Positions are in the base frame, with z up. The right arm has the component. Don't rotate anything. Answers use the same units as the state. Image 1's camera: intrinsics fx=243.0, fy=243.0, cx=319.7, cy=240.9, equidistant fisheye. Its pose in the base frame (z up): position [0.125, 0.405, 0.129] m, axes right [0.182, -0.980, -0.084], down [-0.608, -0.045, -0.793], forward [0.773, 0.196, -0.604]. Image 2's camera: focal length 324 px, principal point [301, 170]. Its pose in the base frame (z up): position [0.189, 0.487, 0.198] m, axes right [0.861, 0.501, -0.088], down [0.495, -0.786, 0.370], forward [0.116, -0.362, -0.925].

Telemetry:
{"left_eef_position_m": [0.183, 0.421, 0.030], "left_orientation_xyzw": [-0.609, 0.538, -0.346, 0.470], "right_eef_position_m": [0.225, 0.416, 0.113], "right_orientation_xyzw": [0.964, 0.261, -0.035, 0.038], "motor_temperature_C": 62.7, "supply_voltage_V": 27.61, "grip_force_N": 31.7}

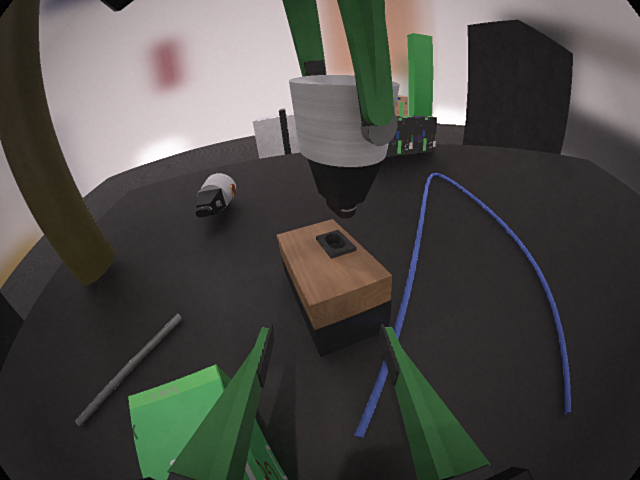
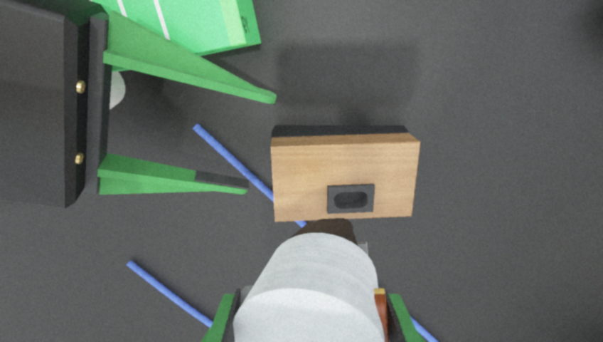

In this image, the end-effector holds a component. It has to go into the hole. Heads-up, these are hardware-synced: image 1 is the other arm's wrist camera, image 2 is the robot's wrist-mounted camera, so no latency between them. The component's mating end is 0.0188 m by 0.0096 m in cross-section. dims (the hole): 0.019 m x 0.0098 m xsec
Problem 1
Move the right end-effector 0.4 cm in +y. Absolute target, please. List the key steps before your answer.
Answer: Now at [0.225, 0.416, 0.113]
Move by [0.000, 0.004, 0.000]
x: 0.225 + 0.000 = 0.225
y: 0.416 + 0.004 = 0.420
z: 0.113 + 0.000 = 0.113
So: [0.225, 0.420, 0.113]
